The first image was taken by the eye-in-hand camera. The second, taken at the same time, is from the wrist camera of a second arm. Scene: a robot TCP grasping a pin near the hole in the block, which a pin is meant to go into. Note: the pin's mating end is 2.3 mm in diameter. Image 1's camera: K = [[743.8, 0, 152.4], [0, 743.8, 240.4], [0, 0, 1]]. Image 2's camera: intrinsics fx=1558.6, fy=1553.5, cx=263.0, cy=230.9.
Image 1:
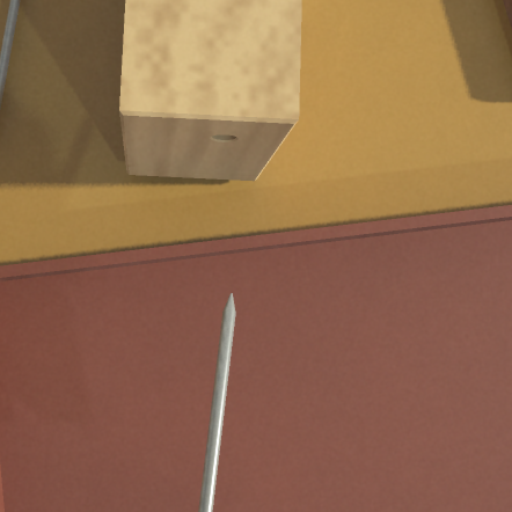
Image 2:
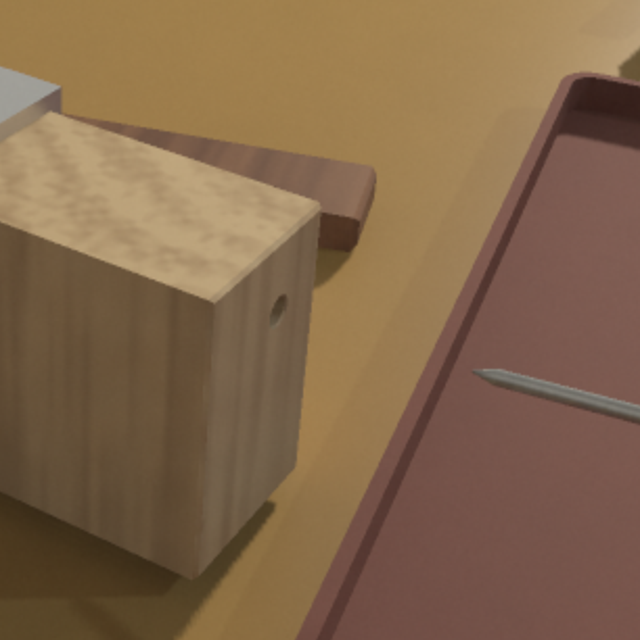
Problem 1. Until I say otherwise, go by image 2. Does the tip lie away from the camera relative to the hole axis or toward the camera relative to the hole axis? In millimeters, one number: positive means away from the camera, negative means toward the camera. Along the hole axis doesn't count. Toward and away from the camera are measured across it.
+2

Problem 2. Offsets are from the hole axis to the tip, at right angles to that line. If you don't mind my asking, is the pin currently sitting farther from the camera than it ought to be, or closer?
farther

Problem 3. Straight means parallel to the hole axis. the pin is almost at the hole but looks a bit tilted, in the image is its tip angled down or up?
its tip is angled down.

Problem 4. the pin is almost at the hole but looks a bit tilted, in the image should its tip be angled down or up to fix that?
its tip should be angled up.

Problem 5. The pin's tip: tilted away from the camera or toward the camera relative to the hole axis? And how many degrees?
Away, 11°

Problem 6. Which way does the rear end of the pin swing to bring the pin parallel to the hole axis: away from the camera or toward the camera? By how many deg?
Away, 11°

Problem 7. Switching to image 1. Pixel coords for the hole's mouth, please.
(224, 138)

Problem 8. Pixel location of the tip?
(231, 293)

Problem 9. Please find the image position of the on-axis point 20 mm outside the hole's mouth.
(219, 250)

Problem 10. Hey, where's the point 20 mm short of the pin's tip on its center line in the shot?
(217, 410)

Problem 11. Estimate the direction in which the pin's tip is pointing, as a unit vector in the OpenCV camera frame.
[0.15, -0.94, 0.31]

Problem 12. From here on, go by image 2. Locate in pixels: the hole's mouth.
(278, 311)

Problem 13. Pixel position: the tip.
(472, 371)

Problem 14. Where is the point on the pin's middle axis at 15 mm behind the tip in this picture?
(580, 399)

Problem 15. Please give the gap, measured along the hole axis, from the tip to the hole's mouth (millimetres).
27 mm

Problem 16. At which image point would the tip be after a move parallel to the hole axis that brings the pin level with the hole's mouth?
(286, 302)

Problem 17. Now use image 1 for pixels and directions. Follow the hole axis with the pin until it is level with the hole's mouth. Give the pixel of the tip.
(237, 138)
